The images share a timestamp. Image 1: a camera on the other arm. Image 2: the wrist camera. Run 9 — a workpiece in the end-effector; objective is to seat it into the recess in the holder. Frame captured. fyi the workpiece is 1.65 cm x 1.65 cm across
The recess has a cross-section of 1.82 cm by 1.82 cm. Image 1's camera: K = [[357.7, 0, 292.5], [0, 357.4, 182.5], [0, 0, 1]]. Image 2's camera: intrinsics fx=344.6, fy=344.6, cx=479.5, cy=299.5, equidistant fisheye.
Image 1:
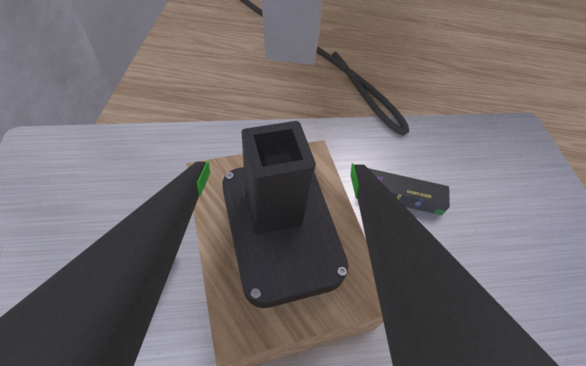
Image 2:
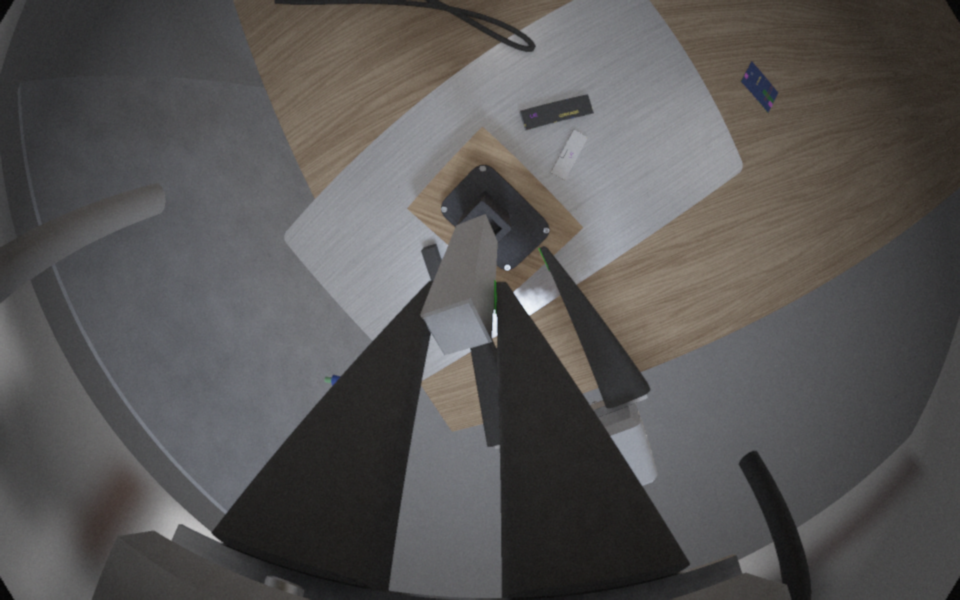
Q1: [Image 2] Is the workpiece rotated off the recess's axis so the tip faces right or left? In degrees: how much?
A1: 1° right
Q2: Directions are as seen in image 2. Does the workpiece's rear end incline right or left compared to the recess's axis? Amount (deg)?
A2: 1° left
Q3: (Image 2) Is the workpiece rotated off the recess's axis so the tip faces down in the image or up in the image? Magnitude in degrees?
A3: 6° up
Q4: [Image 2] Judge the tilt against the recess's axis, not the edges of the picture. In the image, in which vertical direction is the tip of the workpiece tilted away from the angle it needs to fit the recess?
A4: Up
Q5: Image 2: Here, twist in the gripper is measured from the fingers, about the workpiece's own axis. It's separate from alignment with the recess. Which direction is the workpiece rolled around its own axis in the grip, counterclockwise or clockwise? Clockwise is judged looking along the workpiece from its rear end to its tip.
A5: Counterclockwise
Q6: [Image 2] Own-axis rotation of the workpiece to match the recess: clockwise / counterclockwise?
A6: Counterclockwise
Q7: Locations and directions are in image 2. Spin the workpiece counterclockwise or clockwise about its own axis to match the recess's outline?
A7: Counterclockwise
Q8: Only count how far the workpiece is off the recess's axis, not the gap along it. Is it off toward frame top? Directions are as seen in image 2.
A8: Yes
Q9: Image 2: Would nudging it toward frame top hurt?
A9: Yes
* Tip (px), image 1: x=293, y=47
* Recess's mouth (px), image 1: x=277, y=147
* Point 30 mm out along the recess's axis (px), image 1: x=281, y=95
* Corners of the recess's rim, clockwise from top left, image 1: x=253, y=134, x=292, y=128, x=303, y=159, x=262, y=166
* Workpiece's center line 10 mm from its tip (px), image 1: x=293, y=22
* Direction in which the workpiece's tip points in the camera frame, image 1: [-0.01, 0.49, 0.87]
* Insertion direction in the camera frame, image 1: [-0.08, 0.55, 0.83]
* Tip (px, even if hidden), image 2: x=477, y=233
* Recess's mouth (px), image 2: x=482, y=229
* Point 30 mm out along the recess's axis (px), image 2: x=480, y=240
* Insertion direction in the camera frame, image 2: [0.05, -0.42, 0.91]
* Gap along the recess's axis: 46 mm
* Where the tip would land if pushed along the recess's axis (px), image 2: x=481, y=216
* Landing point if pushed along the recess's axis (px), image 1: x=285, y=134
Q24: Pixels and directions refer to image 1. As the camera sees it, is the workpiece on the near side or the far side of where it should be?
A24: the far side
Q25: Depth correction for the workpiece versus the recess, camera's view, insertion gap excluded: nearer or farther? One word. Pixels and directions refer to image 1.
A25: nearer
